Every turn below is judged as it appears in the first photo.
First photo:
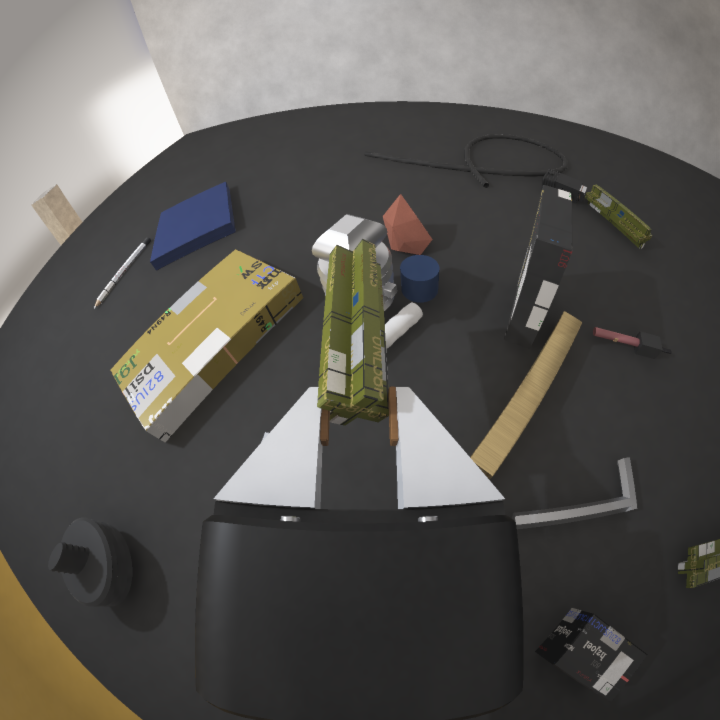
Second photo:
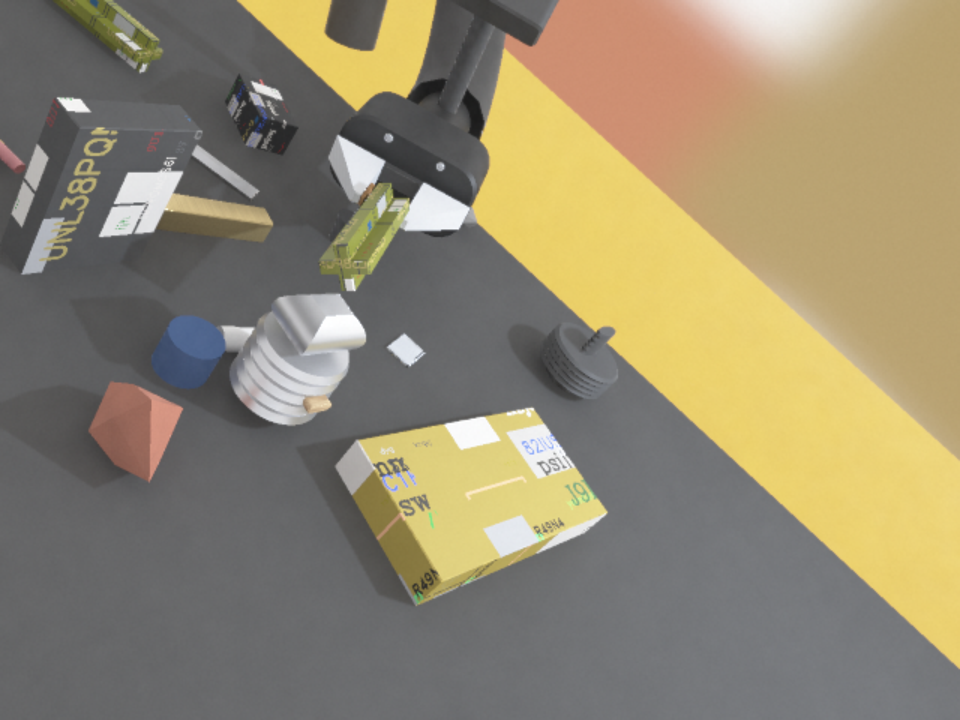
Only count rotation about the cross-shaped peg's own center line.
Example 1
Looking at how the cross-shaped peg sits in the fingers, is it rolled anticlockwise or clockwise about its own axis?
clockwise
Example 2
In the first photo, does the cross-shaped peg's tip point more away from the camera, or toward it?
away
